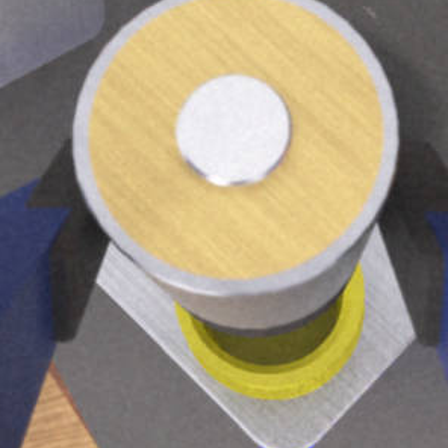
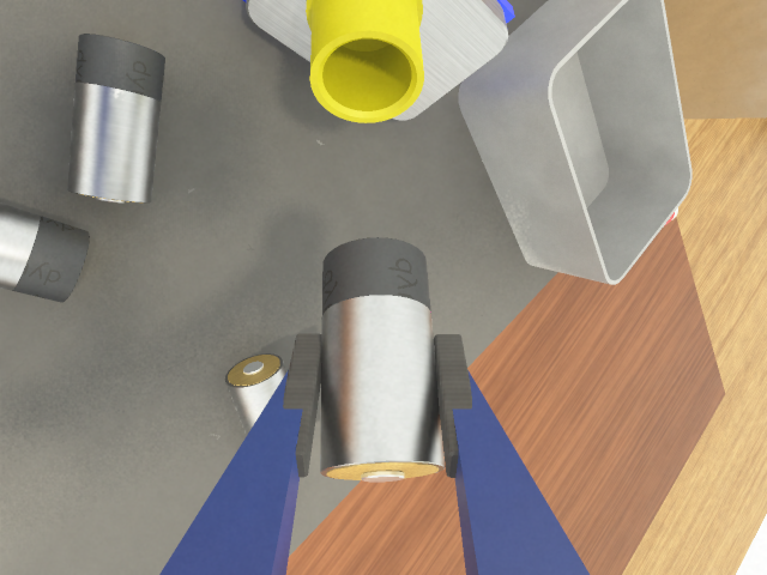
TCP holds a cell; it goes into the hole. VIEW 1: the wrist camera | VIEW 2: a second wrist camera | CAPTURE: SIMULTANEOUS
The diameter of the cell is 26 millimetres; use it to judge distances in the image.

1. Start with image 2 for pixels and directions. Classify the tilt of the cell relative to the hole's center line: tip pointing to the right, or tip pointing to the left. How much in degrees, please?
right, 0.1 degrees
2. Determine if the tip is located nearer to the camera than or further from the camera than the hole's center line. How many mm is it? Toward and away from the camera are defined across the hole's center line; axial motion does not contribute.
0 mm
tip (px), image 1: x=256, y=232
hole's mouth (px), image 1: x=268, y=289
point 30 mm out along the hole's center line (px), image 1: x=263, y=269
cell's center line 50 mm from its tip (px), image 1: x=234, y=131
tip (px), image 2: x=374, y=264
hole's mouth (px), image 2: x=367, y=81
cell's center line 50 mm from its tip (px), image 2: x=382, y=472
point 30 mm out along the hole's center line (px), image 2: x=370, y=157
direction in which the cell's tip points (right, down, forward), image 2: [-0.04, -0.89, 0.45]
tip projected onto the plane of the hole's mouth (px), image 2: x=367, y=81
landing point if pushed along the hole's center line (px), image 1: x=268, y=288
